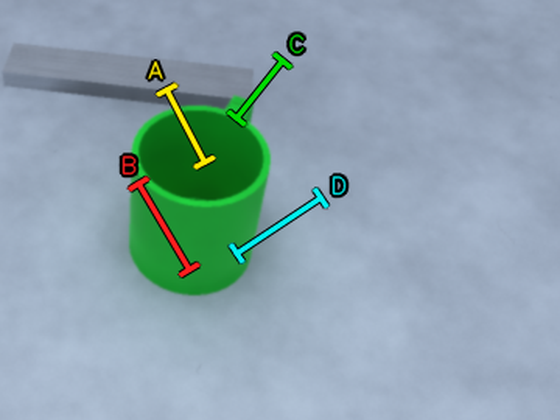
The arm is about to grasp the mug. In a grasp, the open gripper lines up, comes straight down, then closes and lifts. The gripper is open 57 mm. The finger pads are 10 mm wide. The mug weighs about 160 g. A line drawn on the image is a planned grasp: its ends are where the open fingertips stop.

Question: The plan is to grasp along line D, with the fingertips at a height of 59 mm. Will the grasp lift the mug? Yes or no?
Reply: No
